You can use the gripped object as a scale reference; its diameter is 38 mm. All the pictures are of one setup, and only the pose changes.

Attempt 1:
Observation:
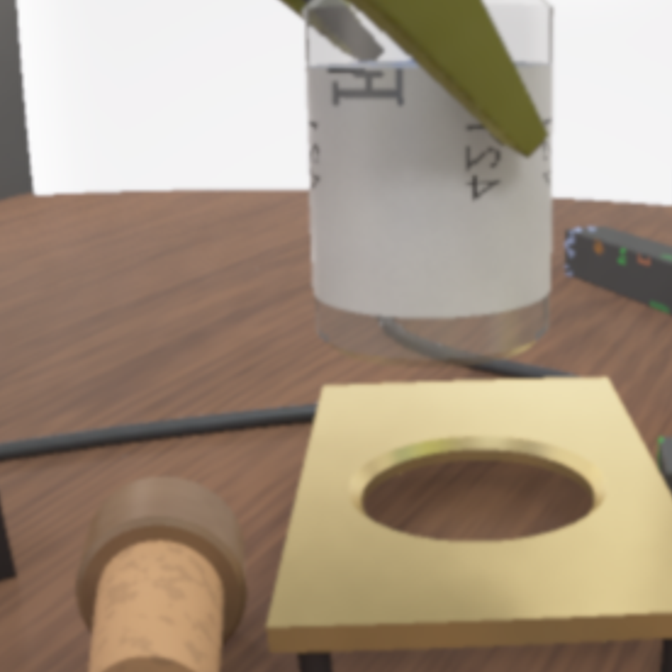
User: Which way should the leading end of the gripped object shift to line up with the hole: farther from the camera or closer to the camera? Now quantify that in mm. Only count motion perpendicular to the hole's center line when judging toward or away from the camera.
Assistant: 2.9 mm farther
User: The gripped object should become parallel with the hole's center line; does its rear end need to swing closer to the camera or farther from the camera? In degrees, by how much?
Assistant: 1.0 degrees farther
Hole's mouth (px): (477, 483)

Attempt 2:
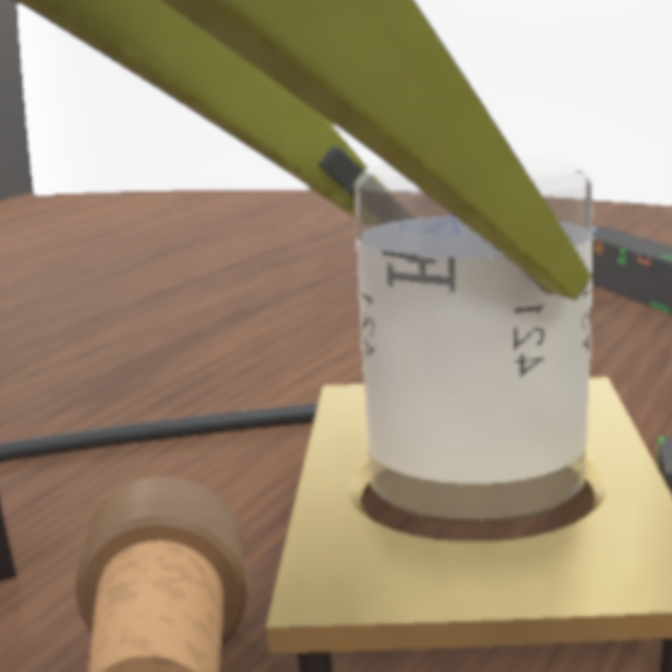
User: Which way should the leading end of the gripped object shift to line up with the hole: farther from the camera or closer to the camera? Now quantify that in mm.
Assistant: 0.0 mm
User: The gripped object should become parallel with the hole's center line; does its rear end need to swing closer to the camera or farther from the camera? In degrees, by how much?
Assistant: 0.0 degrees
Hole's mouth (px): (477, 483)
